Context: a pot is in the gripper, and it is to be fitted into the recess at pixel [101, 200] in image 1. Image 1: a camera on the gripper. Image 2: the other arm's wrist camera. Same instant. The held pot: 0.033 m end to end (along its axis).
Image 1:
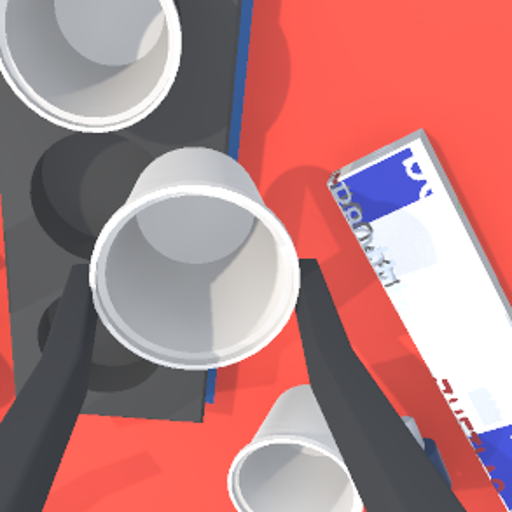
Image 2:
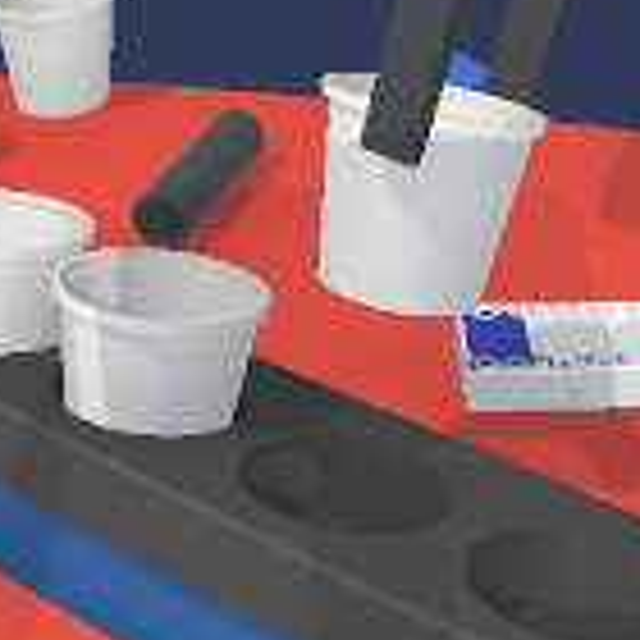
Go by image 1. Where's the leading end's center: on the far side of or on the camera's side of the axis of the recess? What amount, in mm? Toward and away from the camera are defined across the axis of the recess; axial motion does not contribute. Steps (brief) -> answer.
Image 1: leading end at (195, 209), recess at (101, 200)
Image 2: leading end at (398, 288), recess at (346, 481)
Let g be the gap along the axis, d the offset away from image 1's camera, and s the offset to the right in image 1
s ≈ 20.8 mm
In image 1 it looks -5.8 mm out along the axis: 0.42 g + 0.9 d - 0.12 s = -5.8
In image 2 it looks 32.9 mm out along the axis: 0.9 g - 0.3 d + 0.32 s = 32.9
Solving: g = 24.2 mm, d = -15.0 mm
Answer: 15.0 mm to the camera's side

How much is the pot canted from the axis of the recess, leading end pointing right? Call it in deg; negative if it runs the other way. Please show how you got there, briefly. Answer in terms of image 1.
Leading end at (195, 209)
30 mm back along its center line: (195, 276)
If it were straight, that would be at (187, 276)
The difference has a component of 8.0 px right
At about 5.63 px/mm, that's 8.0 / 5.63 = 1.4 mm
Its rear end leans asin(1.4 / 30) = 3° that way, so its leading end points left
Answer: -3

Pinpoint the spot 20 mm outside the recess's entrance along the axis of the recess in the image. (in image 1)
(87, 235)

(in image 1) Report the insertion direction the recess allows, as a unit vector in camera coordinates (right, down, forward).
[-0.01, -0.53, 0.85]

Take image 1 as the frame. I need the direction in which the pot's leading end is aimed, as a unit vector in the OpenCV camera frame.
[-0.06, -0.53, 0.85]

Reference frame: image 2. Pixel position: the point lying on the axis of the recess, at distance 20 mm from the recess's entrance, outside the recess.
(366, 363)

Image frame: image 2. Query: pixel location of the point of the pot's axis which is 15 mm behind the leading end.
(415, 202)

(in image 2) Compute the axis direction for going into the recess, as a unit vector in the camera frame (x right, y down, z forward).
[-0.16, 0.90, 0.40]

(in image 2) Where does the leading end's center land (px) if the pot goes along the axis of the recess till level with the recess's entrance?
(375, 419)

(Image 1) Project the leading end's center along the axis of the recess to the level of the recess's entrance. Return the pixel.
(200, 168)
